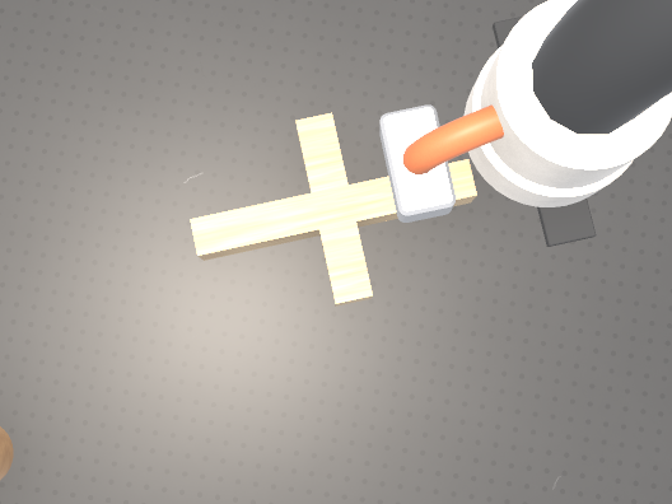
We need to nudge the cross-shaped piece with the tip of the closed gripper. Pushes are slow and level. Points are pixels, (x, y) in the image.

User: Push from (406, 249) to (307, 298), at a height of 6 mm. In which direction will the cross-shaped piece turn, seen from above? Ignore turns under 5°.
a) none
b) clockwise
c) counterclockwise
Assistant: b
